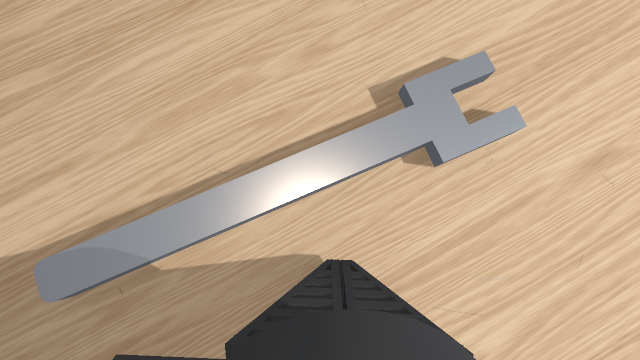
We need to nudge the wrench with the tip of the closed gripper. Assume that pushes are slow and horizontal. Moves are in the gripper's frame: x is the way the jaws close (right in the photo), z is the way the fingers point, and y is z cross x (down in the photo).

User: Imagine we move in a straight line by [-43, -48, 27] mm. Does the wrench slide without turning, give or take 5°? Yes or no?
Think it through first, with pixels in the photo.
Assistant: The push goes from [338, 276] to [253, 154].
In the photo, it goes mostly up.
The center of mass is at [305, 174].
The push's line passes left of the center of mass.
Pushing up, left of the center of mass, turns it clockwise.
Answer: No
